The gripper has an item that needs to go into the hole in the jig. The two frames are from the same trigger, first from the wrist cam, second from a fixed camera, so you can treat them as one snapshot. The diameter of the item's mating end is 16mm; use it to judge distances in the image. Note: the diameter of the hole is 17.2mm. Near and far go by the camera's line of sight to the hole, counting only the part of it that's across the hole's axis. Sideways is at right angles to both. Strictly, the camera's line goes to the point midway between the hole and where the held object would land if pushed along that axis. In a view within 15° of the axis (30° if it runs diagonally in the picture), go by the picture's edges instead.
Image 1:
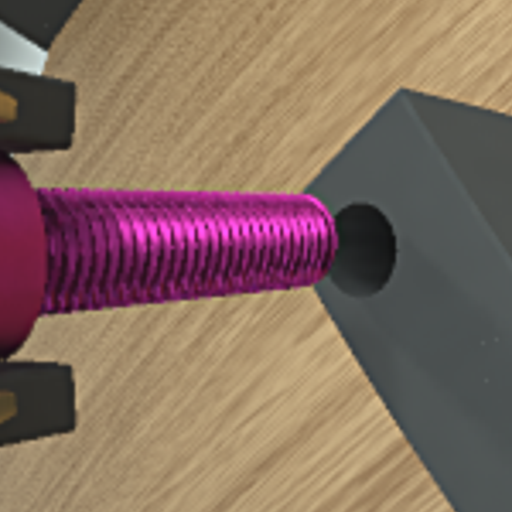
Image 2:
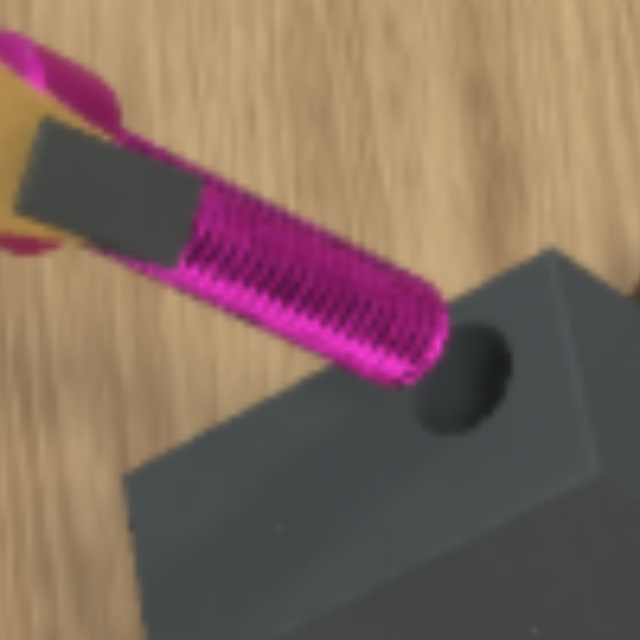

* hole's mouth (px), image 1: (359, 250)
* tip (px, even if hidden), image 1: (302, 241)
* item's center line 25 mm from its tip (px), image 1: (209, 244)
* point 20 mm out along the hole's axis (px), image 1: (288, 249)
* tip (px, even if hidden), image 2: (406, 334)
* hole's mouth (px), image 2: (461, 378)
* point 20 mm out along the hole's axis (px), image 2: (375, 325)
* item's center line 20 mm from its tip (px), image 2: (310, 287)
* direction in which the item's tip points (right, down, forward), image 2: [0.56, 0.28, 0.78]
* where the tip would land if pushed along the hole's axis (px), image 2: (471, 374)
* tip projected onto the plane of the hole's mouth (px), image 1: (355, 242)

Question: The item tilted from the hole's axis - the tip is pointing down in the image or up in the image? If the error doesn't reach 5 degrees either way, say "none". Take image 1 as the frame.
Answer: none

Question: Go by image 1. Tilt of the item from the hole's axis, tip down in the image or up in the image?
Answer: up

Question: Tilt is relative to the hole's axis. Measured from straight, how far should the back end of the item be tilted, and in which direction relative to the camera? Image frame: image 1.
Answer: 4.2°, away from the camera

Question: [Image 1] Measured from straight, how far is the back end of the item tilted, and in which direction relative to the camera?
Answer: 4.2°, toward the camera

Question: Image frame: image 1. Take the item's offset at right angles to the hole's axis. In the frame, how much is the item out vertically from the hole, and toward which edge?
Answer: 1 mm, toward the top edge

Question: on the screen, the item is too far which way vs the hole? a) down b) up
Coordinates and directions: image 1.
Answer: b

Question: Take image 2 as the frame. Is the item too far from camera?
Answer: No

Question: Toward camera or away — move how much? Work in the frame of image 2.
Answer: 1 mm away from the camera.

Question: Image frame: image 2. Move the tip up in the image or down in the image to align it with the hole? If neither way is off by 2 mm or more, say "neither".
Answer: neither
